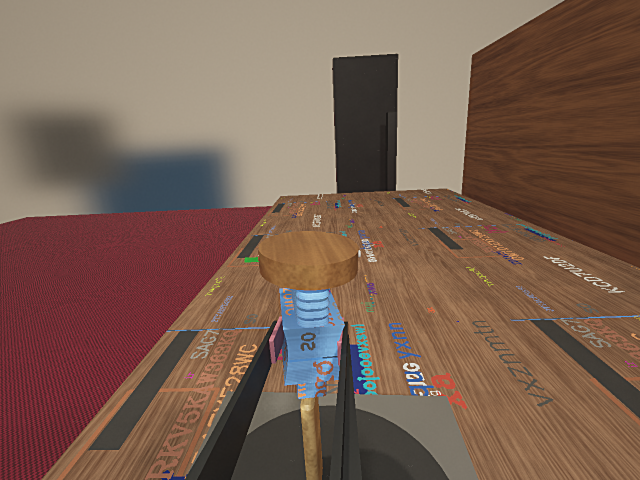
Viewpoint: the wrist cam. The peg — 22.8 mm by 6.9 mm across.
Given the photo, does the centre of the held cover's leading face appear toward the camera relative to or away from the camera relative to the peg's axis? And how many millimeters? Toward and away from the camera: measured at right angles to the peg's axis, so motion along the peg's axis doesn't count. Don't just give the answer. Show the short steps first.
Leading end at (308, 376), peg at (309, 390)
Gap along the axis ≈ 7.0 mm
Pushed straight on, it lands at (309, 387)
Its miss has a component of 3.2 px away from the camera
Scale that way ≈ 1.38 px/mm
Offset = 3.2 / 1.38 = 2.3 mm
=> Away, 2.3 mm
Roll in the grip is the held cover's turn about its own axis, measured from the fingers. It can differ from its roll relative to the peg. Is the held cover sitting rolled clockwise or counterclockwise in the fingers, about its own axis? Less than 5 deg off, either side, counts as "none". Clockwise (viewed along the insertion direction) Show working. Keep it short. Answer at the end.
Across its leading end, its midline runs from (295, 377) to (321, 375)
Square in the fingers, that would run from (295, 375) to (321, 377)
So it's rolled about 15° counterclockwise
=> Counterclockwise
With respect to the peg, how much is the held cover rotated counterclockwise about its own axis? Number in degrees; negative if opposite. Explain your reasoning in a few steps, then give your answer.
Across its leading end, its midline runs from (295, 377) to (321, 375)
Matched to the peg, that would run from (295, 375) to (321, 377)
So it's rolled about 14° counterclockwise
=> 14
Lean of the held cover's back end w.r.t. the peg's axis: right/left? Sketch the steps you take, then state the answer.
Leading end at (308, 376)
50 mm back along its center line: (308, 289)
If it were straight, that would be at (302, 289)
The difference has a component of 6.4 px right
At about 2.1 px/mm, that's 6.4 / 2.1 = 3.0 mm
Its back end leans asin(3.0 / 50) = 3° that way, so its leading end points left
=> Right
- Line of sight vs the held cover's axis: 50 deg
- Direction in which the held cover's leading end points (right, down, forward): [-0.01, 0.95, 0.30]
